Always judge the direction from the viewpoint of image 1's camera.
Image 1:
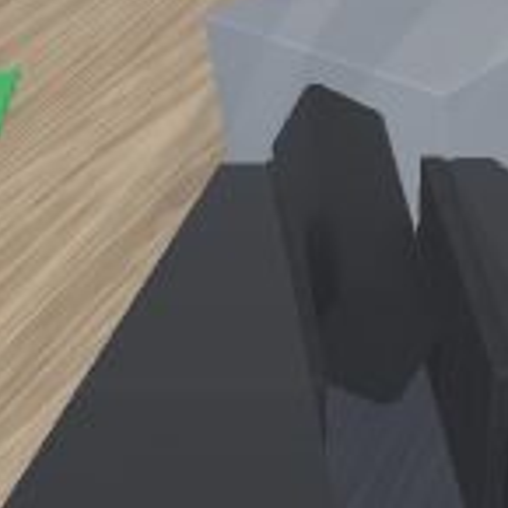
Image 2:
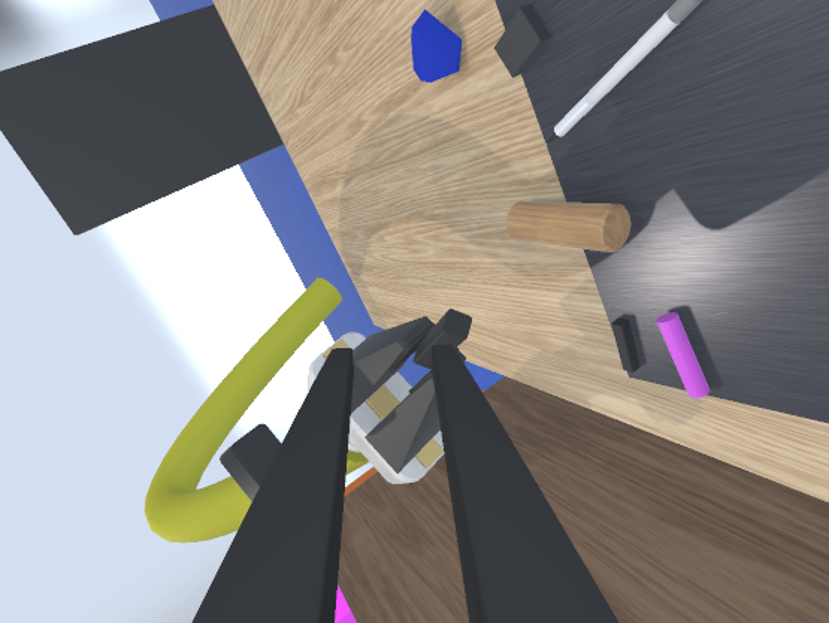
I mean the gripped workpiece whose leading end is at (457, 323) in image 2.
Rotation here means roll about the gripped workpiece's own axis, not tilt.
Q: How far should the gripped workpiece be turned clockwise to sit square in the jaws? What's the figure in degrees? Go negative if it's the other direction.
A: -28
